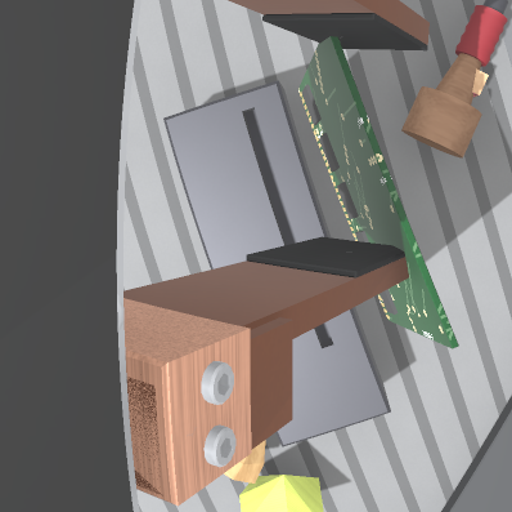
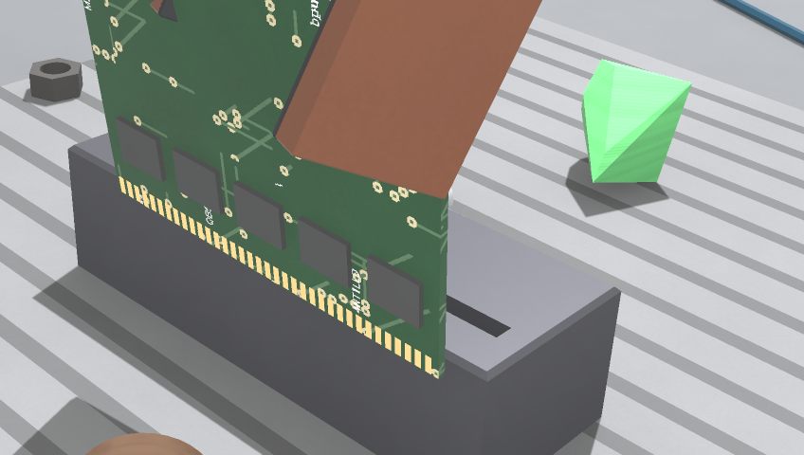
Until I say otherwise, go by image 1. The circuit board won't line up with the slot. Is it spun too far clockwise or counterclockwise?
It's spun 2.9° too far counterclockwise.
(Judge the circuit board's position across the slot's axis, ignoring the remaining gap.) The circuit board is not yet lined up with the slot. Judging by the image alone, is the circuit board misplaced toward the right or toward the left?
Toward the right
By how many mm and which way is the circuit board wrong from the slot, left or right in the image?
17.3 mm right
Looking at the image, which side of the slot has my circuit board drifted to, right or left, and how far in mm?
Right, 17.3 mm
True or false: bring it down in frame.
True
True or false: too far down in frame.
False
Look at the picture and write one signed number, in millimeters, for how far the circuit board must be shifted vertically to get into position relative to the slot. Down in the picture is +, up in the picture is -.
+7.9 mm
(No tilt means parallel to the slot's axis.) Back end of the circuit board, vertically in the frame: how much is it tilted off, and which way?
7.7°, up
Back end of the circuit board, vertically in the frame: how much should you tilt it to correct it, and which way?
7.7°, down
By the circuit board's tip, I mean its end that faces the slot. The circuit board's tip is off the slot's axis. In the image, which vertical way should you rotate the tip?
Up
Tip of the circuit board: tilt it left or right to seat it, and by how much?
Right by 8.2°
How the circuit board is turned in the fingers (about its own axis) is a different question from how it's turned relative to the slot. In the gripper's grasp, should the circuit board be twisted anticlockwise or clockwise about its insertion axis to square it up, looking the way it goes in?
Clockwise
